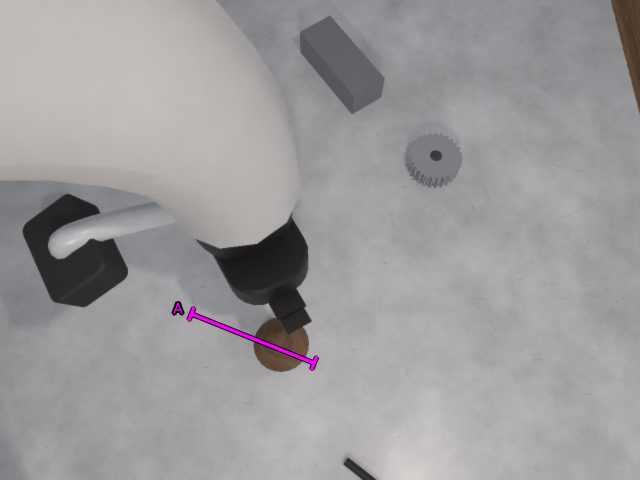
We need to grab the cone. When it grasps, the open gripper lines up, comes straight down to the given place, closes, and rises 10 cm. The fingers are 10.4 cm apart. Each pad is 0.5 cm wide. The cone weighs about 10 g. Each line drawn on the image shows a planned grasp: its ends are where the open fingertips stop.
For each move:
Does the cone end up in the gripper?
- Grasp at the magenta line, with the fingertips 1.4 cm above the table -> No.
